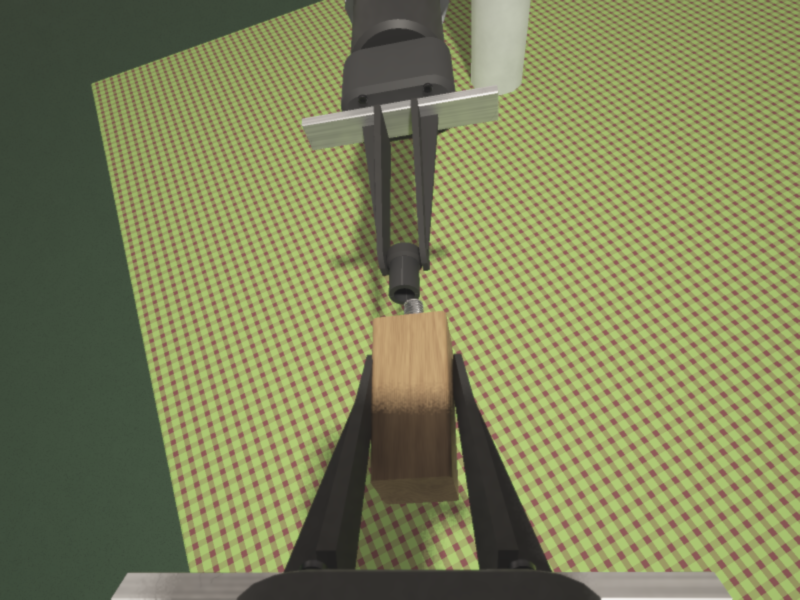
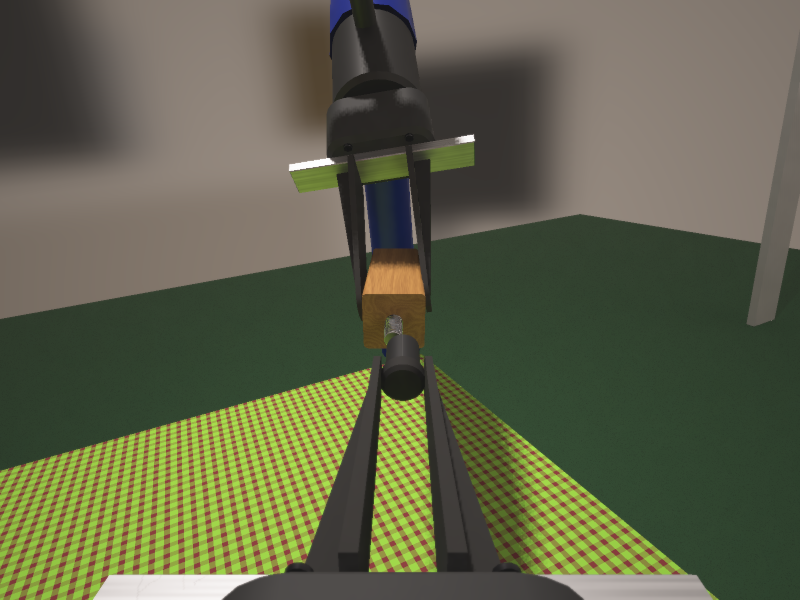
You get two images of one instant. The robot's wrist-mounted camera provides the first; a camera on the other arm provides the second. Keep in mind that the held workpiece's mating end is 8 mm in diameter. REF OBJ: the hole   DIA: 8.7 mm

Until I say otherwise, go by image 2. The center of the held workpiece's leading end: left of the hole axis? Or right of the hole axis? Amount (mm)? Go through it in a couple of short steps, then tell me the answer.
Leading end at (393, 340), hole at (402, 348)
Gap along the axis ≈ 5.7 mm
Pushed straight in, it lands at (393, 347)
Its miss has a component of 9.8 px left
Scale that way ≈ 2.52 px/mm
Offset = 9.8 / 2.52 = 3.9 mm
So: 3.9 mm left
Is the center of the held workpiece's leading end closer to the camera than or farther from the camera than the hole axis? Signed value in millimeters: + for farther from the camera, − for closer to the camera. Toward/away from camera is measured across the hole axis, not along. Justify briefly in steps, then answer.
Image 2: leading end at (393, 340), hole at (402, 348)
Image 1: leading end at (413, 304), hole at (404, 295)
Let g be the gap along the axis, d the offset away from image 2's camera, and s the offset to the right in image 2
s ≈ -3.9 mm
In image 2 it looks 3.3 mm out along the axis: 0.54 g - 0.84 d - 0.02 s = 3.3
In image 1 it looks 3.8 mm out along the axis: 0.77 g + 0.62 d + 0.13 s = 3.8
Solving: g = 5.7 mm, d = -0.2 mm
So: -0.2
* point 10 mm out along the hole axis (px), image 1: (404, 314)
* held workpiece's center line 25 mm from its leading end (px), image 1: (414, 357)
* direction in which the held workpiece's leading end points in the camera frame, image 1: [0.00, -0.78, 0.62]
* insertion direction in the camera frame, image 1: [0.00, -0.78, 0.62]
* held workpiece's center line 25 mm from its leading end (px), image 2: (394, 311)
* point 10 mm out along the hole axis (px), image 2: (402, 335)
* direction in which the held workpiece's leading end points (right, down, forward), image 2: [0.00, 0.45, -0.89]
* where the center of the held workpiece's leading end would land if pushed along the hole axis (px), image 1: (413, 293)
